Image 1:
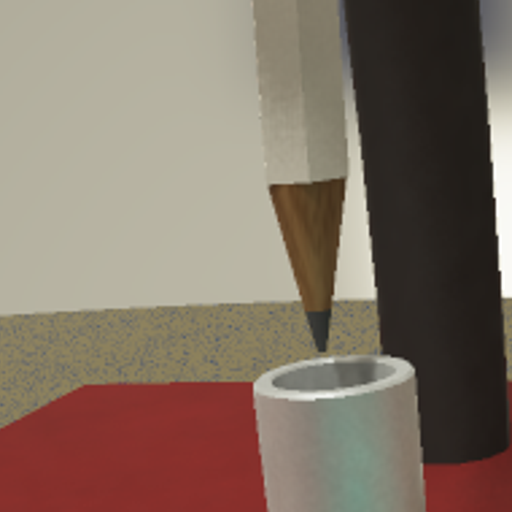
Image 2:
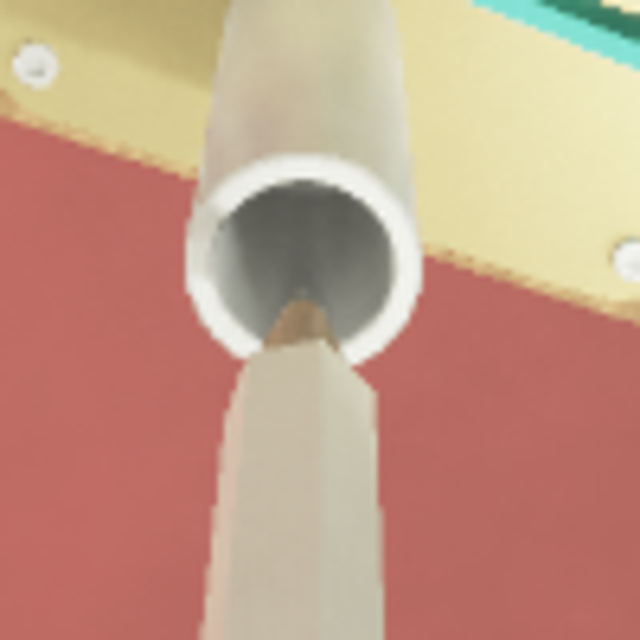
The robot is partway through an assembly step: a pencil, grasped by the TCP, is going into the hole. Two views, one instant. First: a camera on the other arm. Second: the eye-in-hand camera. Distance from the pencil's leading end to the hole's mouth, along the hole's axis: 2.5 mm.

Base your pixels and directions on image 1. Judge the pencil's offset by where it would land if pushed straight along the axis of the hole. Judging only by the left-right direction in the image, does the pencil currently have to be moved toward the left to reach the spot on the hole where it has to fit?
No
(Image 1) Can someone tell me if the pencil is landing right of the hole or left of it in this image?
It's landing left of it.
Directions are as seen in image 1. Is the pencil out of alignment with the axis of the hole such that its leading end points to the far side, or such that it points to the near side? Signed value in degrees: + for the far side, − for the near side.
0
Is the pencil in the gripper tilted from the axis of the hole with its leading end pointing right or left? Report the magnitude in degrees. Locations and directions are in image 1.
0°
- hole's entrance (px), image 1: (333, 373)
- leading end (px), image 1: (322, 351)
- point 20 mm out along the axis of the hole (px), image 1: (317, 187)
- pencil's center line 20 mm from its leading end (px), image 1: (306, 164)
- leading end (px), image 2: (303, 293)
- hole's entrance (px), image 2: (303, 267)
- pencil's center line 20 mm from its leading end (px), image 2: (299, 416)
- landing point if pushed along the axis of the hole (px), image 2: (303, 280)
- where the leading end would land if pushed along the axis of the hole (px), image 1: (324, 374)
